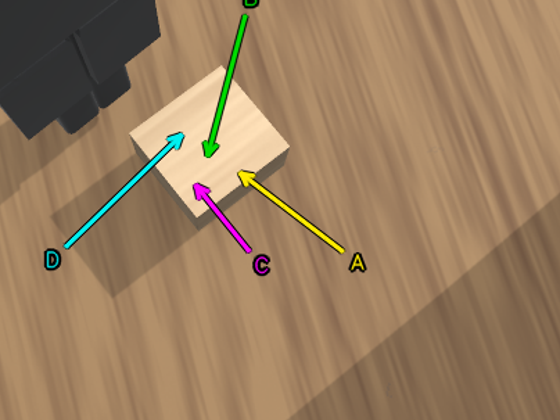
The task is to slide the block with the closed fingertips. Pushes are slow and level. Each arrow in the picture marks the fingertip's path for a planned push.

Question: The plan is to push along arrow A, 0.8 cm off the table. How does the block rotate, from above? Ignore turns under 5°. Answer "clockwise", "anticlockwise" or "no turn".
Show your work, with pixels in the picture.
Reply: The push goes from [342, 250] to [240, 173].
In the picture, it goes mostly left.
The center of mass is at [209, 150].
The push's line passes through the center of mass.
Pushing left, through the center of mass, slides it with almost no turn.
Answer: no turn
